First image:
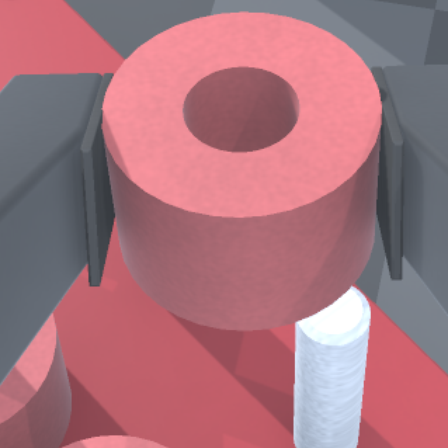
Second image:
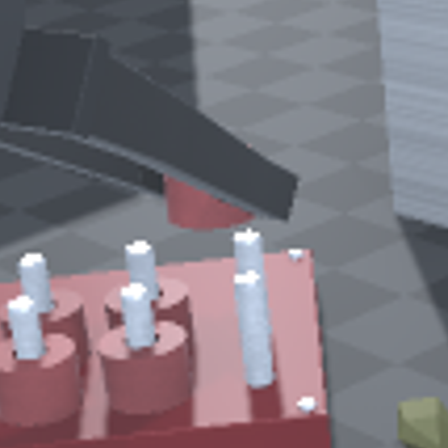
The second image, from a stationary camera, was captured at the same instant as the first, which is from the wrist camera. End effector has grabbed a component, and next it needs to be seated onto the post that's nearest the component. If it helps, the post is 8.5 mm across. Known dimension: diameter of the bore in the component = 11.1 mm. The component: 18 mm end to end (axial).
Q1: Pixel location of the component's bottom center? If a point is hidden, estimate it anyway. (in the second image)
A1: [213, 215]
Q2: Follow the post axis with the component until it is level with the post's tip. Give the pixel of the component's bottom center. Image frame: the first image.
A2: [249, 313]
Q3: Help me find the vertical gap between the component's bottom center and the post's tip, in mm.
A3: 17.7
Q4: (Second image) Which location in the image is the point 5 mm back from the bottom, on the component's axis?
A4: [212, 198]
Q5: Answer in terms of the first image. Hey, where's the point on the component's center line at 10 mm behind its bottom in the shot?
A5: [243, 163]
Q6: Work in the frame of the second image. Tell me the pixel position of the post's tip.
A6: [247, 277]
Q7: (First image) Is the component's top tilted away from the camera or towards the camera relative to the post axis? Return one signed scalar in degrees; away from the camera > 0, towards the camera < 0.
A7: 5
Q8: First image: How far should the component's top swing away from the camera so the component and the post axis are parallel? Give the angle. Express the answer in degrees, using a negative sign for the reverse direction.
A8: -5
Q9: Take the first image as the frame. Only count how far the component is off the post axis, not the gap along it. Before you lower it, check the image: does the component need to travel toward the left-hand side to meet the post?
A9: No
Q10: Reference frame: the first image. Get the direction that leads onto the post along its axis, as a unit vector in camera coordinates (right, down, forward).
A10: [0.03, 0.59, 0.81]
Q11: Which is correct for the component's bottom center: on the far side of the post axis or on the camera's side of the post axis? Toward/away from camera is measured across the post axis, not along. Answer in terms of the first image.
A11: Camera's side
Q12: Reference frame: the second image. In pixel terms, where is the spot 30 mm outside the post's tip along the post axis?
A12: [234, 178]
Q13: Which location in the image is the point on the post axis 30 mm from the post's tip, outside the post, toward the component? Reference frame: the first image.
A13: [343, 150]
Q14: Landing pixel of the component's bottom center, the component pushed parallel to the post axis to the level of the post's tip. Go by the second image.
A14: [221, 273]
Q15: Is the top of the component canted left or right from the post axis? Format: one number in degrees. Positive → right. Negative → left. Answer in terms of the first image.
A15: -1
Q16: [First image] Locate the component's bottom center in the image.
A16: [246, 226]
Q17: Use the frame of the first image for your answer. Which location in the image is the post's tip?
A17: [333, 308]
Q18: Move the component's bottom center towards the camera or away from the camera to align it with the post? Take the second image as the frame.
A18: Towards
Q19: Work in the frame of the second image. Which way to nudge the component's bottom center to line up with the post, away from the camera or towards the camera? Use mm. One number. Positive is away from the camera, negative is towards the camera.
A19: -6.0
